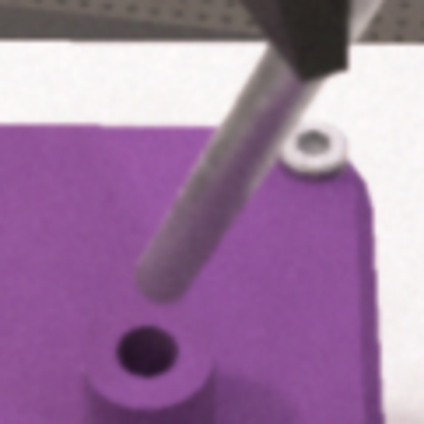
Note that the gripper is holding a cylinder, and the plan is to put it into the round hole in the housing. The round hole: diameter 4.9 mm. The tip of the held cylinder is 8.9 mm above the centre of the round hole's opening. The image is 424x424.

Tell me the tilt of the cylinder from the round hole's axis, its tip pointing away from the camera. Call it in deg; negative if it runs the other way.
11

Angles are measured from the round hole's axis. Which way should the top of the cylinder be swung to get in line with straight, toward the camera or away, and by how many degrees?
Away from the camera, 11°
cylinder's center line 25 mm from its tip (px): x=272, y=102
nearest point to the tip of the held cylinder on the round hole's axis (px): x=143, y=282
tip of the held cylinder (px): x=161, y=278
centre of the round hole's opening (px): x=147, y=351

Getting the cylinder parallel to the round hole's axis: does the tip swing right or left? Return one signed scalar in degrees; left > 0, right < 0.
-17

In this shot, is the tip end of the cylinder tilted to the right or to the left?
It's tilted to the left.
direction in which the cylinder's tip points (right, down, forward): [-0.23, 0.51, 0.83]
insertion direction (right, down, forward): [0.07, 0.67, 0.74]
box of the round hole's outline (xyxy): [115, 326, 178, 377]
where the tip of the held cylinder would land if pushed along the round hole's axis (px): x=164, y=348
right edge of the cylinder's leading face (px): x=188, y=281
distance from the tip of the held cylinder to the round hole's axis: 1.4 mm
